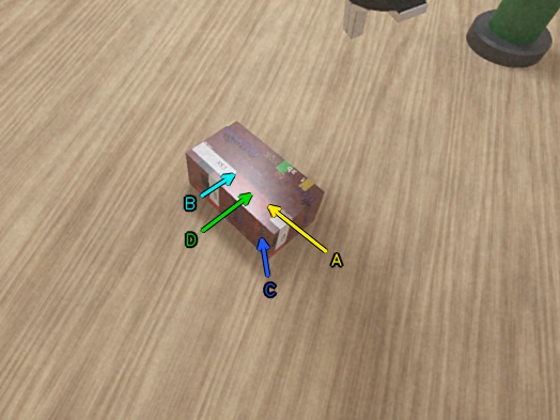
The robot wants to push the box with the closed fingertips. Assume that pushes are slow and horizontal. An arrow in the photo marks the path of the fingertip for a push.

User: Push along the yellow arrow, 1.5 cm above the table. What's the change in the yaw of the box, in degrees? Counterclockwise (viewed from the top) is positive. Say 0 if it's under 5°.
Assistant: 0
